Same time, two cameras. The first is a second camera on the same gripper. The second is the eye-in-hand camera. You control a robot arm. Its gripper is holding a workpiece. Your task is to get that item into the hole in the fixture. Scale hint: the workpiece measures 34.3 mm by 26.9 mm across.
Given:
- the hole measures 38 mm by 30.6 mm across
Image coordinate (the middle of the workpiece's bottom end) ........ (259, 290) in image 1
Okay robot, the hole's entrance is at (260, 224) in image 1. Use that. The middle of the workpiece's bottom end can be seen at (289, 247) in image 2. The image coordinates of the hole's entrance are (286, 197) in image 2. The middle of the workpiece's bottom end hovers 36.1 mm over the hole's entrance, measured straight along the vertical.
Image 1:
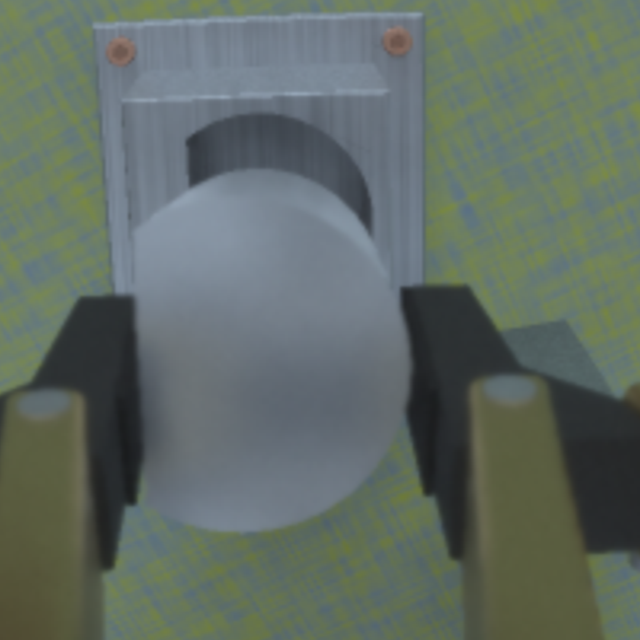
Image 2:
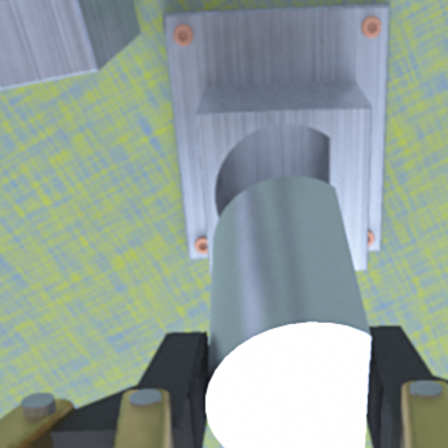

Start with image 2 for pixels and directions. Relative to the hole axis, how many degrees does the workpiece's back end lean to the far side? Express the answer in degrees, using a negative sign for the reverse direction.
+9
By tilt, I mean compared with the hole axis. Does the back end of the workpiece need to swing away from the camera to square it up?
No
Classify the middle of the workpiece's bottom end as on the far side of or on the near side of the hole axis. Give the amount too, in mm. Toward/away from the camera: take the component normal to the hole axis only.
0.2 mm to the near side
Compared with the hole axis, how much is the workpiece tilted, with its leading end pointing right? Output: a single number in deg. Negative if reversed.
-1
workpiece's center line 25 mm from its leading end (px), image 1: (250, 322)
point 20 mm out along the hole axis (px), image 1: (258, 257)
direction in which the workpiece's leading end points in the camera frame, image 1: [0.04, -0.20, 0.98]
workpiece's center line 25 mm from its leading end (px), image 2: (297, 313)
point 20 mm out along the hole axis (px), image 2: (289, 223)
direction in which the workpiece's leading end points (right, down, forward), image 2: [-0.05, -0.64, 0.76]
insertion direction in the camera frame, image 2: [-0.02, -0.52, 0.86]
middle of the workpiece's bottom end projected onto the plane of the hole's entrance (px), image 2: (285, 196)
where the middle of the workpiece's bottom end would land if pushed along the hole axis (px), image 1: (262, 224)
